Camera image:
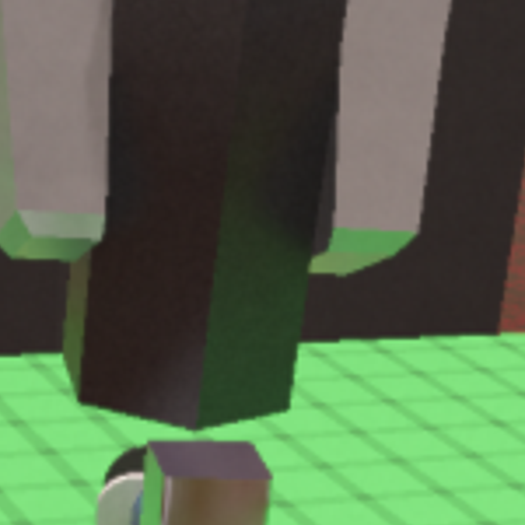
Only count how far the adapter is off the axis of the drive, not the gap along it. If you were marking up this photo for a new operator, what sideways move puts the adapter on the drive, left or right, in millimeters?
Right, 3.6 mm
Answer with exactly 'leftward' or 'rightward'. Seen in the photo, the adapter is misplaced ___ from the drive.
leftward
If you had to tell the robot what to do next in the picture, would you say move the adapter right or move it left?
I'd say move it right.
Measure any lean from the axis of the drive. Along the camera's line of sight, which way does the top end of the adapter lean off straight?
Toward the camera
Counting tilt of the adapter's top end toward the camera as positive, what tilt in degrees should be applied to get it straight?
-3°
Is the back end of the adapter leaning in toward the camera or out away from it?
toward
